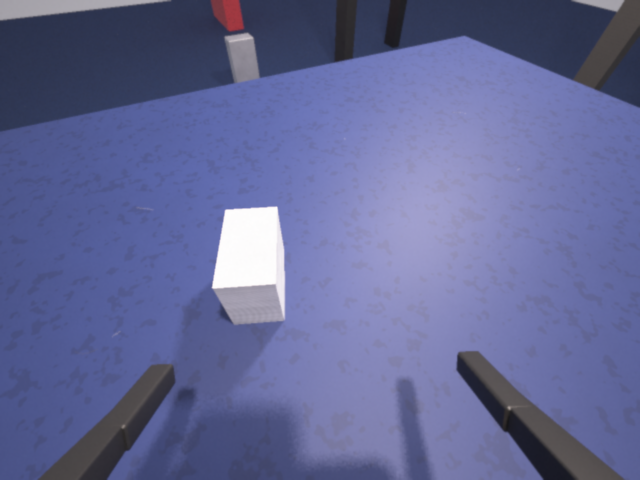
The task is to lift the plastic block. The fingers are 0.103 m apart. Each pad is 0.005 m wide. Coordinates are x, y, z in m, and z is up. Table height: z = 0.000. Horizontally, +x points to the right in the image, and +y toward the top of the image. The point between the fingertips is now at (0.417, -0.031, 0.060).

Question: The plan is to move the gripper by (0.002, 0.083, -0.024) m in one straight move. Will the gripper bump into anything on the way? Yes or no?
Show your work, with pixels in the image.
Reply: Path of the gripper's tip: (317, 367) to (321, 235)
Height above the table: 0.060 m to 0.036 m
After 0.048 m, a finger hits the plastic block at (212, 287).
Answer: Yes

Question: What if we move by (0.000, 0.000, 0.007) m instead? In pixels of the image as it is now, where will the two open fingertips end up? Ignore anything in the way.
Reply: (166, 367) and (463, 355)

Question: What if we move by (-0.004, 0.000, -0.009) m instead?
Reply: (173, 379) and (437, 367)
